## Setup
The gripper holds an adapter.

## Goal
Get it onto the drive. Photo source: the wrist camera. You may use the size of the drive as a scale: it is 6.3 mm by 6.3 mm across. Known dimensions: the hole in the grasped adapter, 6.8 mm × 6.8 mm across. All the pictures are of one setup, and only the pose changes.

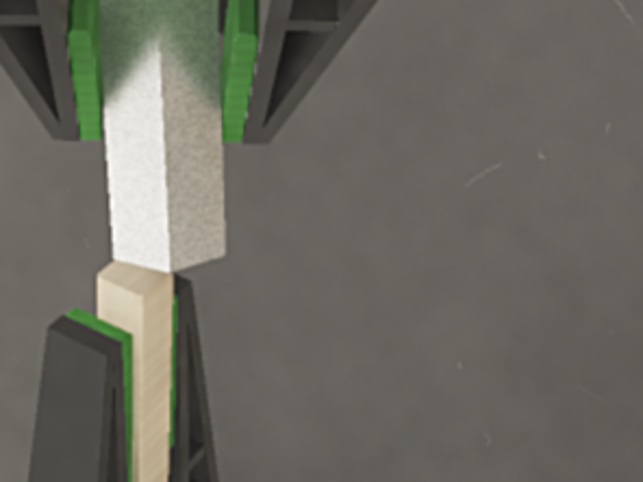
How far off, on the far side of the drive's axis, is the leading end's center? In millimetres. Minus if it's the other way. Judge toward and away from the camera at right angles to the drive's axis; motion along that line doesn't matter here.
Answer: -2.3
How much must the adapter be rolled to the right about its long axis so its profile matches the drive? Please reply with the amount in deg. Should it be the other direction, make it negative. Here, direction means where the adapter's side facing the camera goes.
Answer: -34
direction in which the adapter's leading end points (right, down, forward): [0.04, 0.92, 0.38]

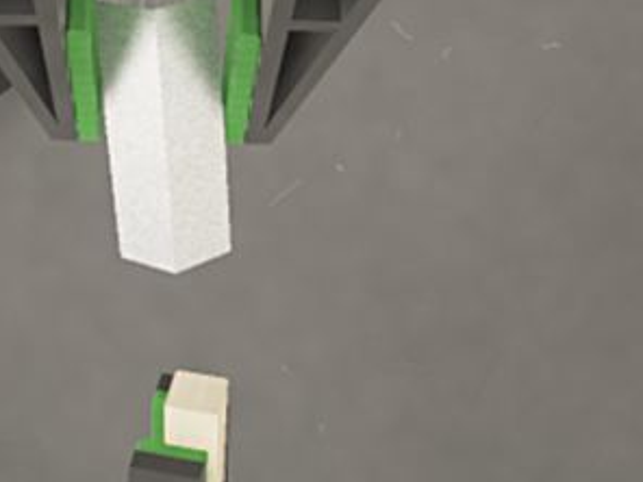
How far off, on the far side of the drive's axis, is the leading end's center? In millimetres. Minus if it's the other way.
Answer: 1.4
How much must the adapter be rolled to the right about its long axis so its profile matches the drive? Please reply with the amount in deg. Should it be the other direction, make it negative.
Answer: -13
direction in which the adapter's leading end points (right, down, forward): [0.07, 0.85, 0.52]

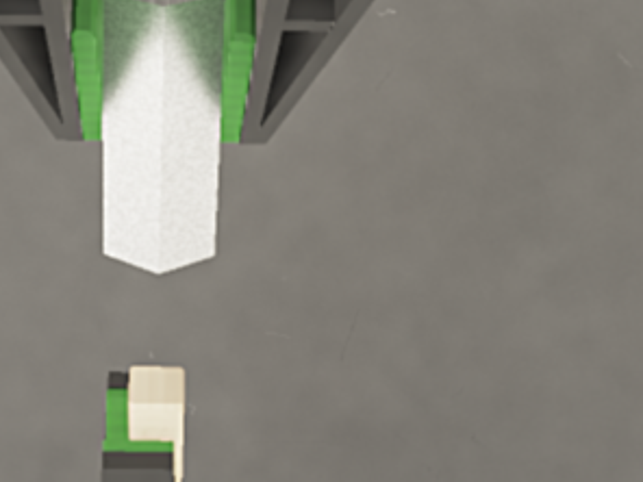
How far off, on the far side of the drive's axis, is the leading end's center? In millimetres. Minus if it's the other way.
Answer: 0.0
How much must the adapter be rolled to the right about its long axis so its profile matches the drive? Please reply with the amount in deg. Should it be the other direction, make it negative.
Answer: 0
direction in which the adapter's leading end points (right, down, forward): [-0.02, 0.86, 0.51]

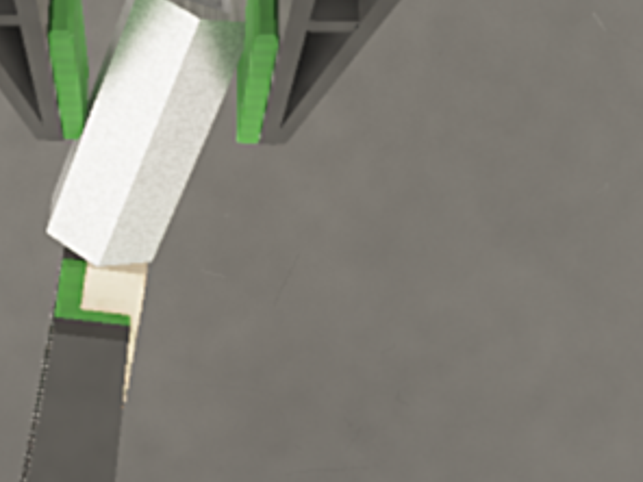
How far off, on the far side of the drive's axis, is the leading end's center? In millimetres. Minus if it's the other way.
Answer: -0.2
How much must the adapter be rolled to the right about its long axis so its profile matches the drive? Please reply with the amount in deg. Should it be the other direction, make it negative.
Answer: 0
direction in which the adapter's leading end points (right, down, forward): [-0.34, 0.80, 0.50]

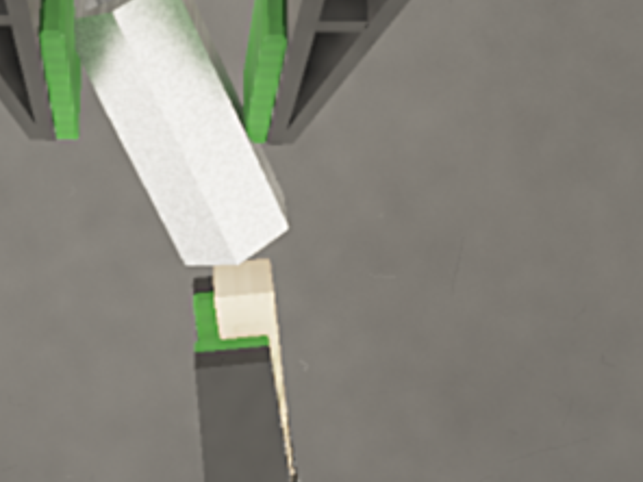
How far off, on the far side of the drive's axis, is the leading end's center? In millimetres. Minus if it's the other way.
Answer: 0.2
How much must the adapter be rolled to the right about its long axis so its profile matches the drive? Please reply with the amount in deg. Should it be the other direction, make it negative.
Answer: 0
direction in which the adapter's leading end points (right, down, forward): [0.40, 0.81, 0.42]

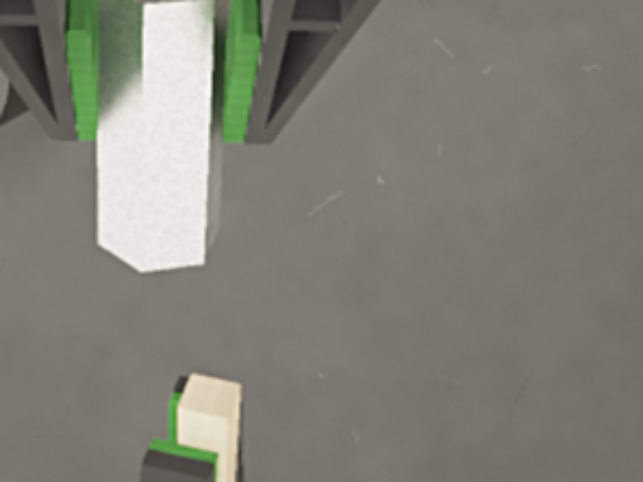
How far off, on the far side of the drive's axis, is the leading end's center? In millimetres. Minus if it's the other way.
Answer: -3.1
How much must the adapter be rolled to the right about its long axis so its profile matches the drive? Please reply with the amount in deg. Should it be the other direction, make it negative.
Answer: 0
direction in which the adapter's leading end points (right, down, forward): [-0.02, 0.86, 0.51]
